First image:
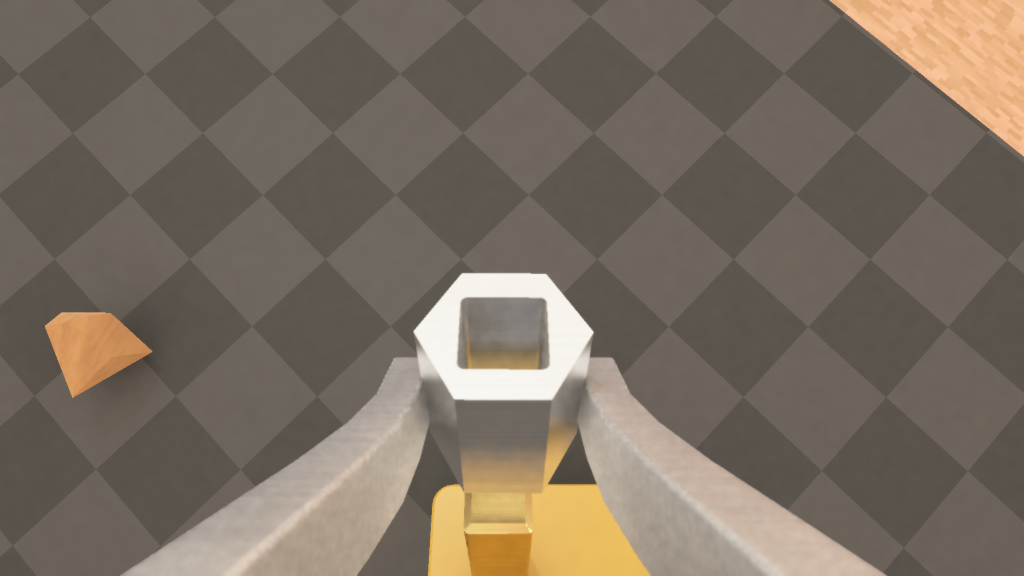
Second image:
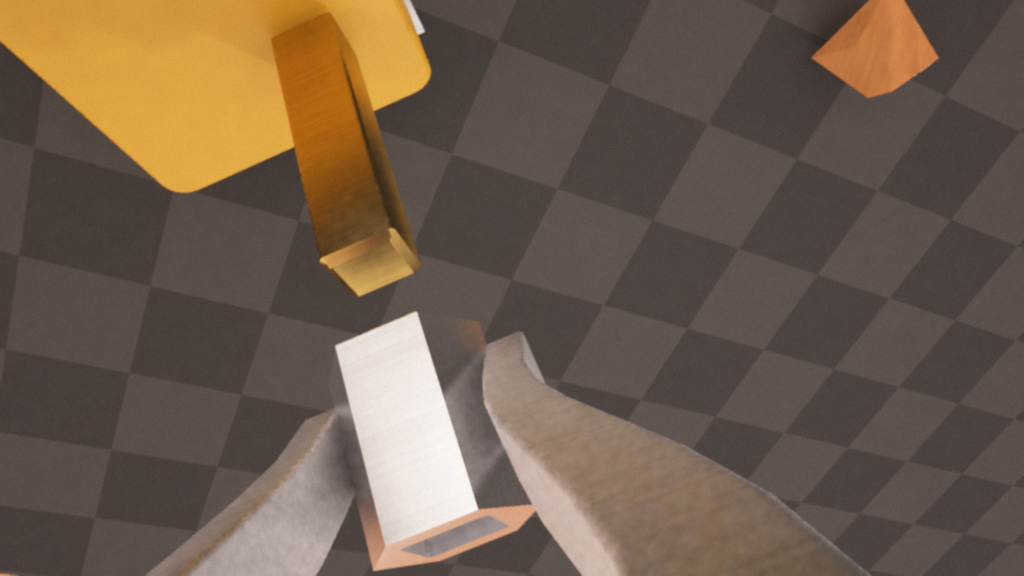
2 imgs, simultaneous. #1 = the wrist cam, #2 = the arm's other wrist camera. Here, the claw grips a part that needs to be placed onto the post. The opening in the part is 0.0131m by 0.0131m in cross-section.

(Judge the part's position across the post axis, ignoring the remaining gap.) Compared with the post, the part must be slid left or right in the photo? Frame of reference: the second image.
Left
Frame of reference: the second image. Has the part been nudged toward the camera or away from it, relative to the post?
Away from it
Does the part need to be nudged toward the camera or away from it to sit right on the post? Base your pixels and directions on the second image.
Toward it
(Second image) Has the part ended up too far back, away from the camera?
Yes
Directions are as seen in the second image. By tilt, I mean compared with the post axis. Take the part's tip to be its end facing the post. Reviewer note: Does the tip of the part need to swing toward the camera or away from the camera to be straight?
The tip needs to swing 5° away from the camera.
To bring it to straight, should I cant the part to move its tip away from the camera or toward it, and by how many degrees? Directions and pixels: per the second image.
Tip away from the camera, 5°
